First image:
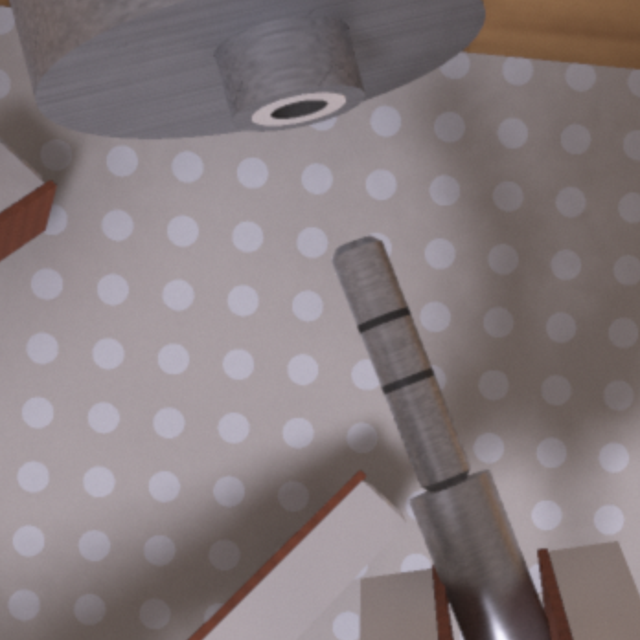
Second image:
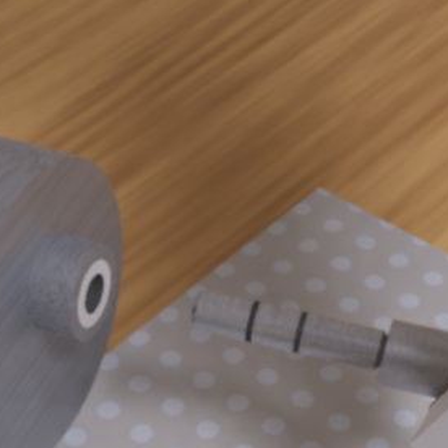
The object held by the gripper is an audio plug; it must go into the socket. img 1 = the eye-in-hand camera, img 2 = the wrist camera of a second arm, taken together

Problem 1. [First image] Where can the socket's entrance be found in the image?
(299, 109)
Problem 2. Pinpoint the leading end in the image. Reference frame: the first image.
(353, 242)
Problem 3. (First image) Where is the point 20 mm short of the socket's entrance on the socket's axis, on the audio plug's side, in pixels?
(342, 278)
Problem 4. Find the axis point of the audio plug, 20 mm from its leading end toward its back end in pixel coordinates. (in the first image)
(417, 405)
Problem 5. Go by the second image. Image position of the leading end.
(194, 307)
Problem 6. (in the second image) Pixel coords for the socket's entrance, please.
(94, 293)
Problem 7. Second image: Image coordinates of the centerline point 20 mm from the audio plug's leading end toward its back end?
(319, 336)
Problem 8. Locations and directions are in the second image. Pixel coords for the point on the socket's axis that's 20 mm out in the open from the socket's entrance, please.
(209, 327)
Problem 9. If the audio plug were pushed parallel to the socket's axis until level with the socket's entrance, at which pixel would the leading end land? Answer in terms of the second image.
(100, 280)
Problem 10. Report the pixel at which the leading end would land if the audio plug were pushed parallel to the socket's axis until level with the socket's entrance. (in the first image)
(318, 102)
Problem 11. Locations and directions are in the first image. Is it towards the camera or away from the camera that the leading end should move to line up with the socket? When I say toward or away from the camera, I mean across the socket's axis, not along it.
away
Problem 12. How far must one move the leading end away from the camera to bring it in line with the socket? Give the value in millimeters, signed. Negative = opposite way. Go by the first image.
0.9
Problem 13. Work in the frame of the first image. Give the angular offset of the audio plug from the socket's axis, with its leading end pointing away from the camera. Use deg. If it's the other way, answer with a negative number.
-3
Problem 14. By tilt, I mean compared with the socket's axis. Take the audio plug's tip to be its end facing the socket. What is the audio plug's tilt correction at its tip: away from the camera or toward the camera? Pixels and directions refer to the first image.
The tip needs 3° away from the camera.
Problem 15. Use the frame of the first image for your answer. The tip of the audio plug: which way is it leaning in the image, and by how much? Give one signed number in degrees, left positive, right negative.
7°
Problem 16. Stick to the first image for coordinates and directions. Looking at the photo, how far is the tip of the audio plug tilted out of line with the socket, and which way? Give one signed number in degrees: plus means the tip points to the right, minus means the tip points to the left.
-7°
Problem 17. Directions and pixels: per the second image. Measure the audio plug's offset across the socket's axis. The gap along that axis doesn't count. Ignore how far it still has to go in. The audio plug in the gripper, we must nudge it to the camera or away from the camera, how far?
To the camera, 0.9 mm.
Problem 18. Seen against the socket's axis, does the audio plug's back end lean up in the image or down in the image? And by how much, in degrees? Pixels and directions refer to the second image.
3 degrees up
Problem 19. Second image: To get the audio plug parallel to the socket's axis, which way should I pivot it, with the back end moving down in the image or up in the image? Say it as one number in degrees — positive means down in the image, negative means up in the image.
3
